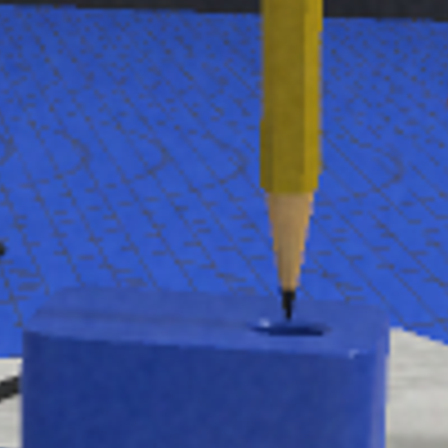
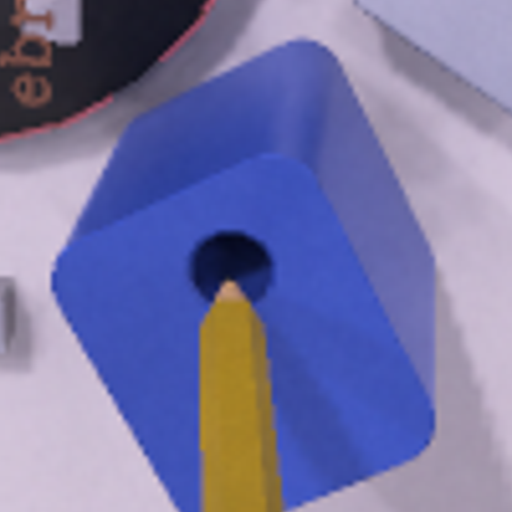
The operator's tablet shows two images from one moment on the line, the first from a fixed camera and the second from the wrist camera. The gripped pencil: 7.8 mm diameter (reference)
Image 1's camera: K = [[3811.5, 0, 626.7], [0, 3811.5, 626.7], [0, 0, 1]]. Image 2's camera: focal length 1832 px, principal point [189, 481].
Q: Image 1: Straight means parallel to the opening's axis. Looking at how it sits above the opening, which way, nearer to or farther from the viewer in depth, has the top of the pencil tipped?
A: Toward the viewer
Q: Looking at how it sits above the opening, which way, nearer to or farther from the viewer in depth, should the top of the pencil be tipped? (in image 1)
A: Away from the viewer
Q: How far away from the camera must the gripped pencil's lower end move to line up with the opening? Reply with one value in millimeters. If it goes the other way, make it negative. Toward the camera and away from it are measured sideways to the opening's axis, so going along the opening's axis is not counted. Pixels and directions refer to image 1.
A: -0.4
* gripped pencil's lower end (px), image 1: [288, 318]
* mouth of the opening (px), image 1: [288, 328]
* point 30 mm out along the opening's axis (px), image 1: [297, 106]
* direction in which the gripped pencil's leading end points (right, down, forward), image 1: [-0.05, 0.92, 0.38]
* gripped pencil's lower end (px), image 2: [228, 278]
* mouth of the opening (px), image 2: [231, 273]
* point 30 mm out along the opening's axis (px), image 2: [206, 365]
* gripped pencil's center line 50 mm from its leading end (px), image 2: [237, 430]
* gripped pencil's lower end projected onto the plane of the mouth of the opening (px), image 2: [229, 275]
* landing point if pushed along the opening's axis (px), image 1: [287, 327]
